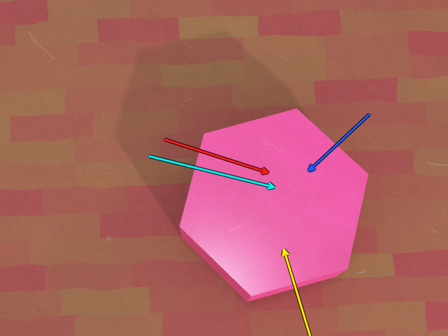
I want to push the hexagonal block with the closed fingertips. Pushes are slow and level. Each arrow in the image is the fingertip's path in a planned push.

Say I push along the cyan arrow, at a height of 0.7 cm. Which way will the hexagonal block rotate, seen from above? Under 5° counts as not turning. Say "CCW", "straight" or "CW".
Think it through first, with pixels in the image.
The push goes from (149, 156) to (273, 187).
In the image, it goes mostly right.
The center of mass is at (271, 207). Projected to the push's height, it's at (269, 211).
The push's line passes above the center of mass.
Pushing right, above the center of mass, turns it clockwise.
Answer: CW
